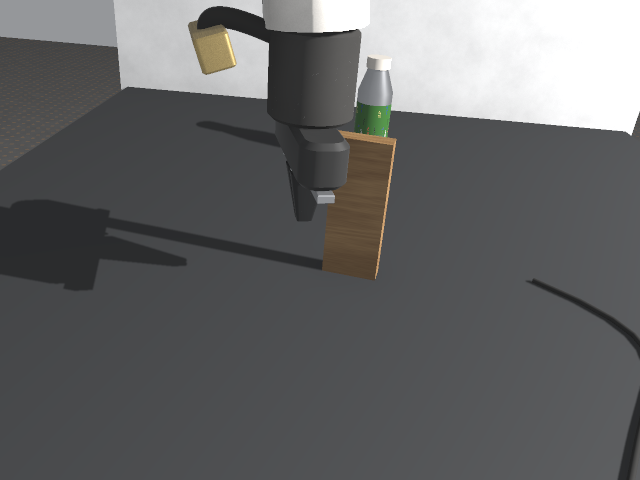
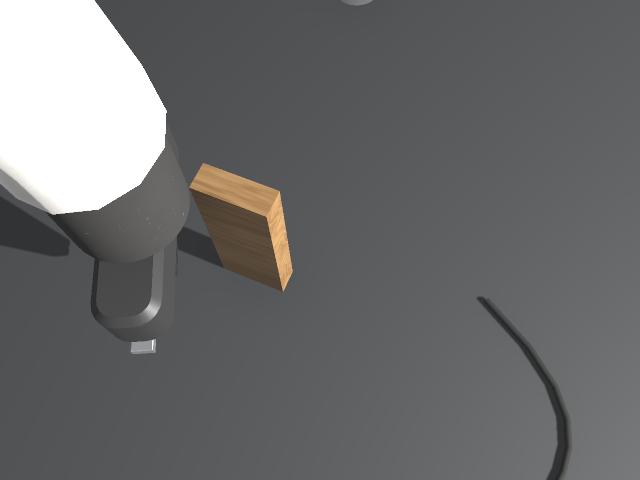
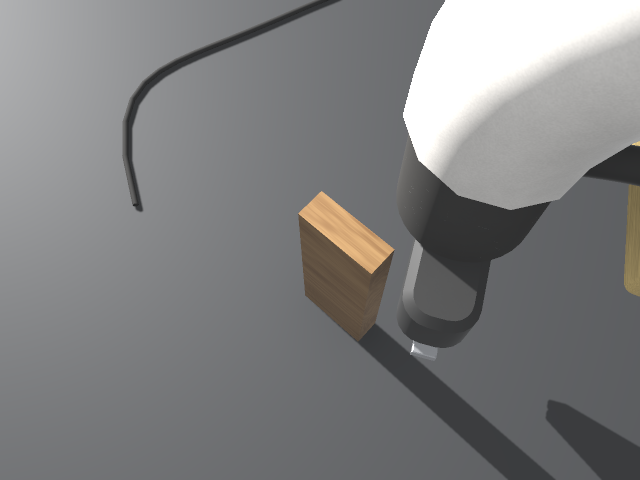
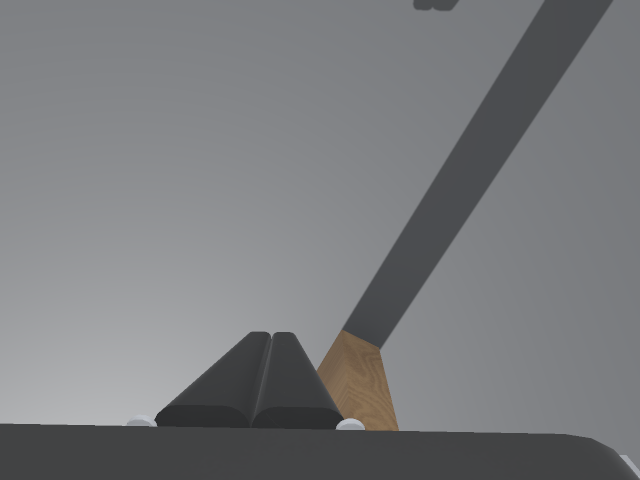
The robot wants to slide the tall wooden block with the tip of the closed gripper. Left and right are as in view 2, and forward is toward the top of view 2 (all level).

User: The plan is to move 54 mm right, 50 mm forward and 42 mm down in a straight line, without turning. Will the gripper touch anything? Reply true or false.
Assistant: true
